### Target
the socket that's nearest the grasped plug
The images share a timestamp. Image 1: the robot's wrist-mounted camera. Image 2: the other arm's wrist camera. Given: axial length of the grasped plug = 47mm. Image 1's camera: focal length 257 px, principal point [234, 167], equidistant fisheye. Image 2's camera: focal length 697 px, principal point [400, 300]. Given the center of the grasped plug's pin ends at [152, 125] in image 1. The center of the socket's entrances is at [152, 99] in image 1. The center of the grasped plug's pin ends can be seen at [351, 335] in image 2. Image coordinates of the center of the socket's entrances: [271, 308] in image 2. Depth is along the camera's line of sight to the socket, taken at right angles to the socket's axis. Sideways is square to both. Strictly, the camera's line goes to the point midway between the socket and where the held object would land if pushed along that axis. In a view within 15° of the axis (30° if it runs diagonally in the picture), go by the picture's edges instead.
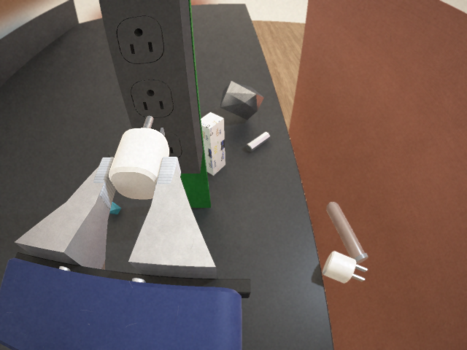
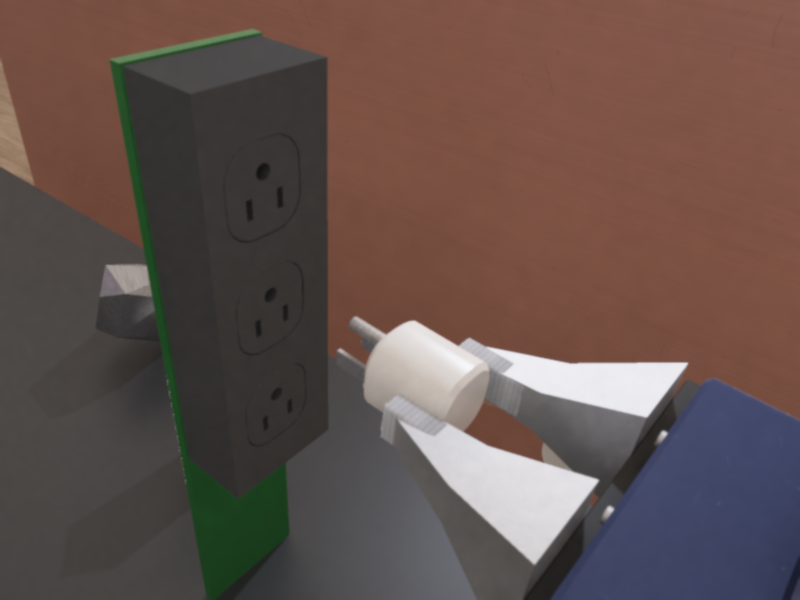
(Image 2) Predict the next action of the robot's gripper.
Swing the grasped plug's back end 2 deg up in the image and 3 deg closer to the camera, pivoting on its tip. Shift the grasped plug 5.9 mm down in the image and 5.2 mm closer to the camera. Then slide it straight in.
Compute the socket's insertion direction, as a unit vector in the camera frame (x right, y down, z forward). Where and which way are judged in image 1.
[0.00, -0.74, 0.67]
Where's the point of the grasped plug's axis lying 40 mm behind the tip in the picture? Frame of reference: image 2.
[446, 396]
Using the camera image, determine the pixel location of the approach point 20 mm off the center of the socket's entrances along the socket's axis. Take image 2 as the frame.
[312, 333]
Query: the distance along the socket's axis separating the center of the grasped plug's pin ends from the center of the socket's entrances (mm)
30.6 mm
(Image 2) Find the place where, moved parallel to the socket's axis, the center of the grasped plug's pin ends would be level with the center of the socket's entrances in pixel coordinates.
[288, 299]
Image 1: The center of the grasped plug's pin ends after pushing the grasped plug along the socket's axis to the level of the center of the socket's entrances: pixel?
[162, 99]
